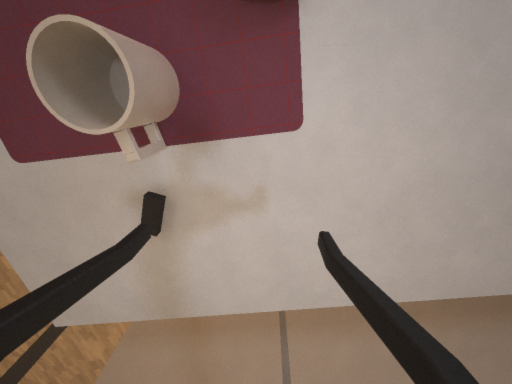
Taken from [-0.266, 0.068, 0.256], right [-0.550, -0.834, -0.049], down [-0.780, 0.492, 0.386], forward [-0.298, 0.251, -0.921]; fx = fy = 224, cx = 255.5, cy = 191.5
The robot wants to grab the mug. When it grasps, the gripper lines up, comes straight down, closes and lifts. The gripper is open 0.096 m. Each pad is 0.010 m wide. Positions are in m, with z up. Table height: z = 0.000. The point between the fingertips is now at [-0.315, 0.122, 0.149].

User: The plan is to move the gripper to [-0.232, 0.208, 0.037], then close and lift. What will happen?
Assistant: It's held firmly, and lifts cleanly.

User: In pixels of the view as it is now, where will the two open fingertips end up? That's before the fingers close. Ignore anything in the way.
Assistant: [86, 150] and [179, 152]

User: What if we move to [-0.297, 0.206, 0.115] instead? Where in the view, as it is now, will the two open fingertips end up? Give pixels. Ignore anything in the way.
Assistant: [79, 238] and [200, 243]

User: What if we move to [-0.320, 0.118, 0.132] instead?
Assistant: [173, 219] and [323, 225]

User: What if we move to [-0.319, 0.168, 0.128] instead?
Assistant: [122, 247] and [255, 253]

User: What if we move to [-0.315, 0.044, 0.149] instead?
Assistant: [264, 159] and [468, 165]

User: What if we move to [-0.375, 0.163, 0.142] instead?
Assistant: [172, 310] and [304, 317]

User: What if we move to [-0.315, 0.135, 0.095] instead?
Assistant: [171, 201] and [289, 205]

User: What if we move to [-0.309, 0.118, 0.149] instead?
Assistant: [147, 219] and [319, 225]
